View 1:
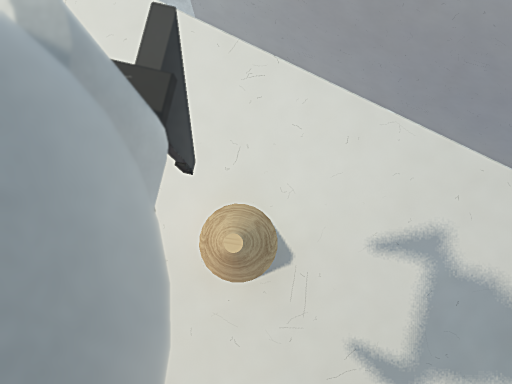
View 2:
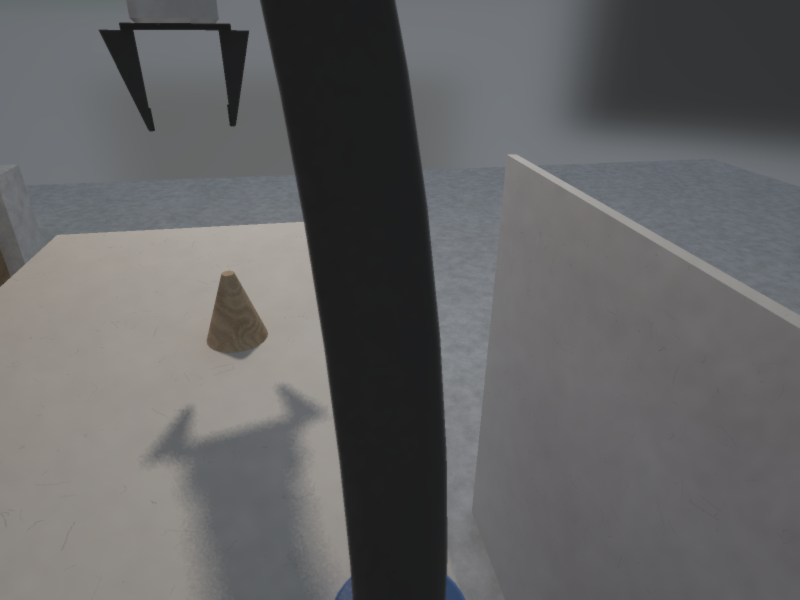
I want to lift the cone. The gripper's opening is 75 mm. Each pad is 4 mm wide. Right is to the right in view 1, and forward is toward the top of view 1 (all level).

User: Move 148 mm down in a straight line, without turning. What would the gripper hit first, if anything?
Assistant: Nothing
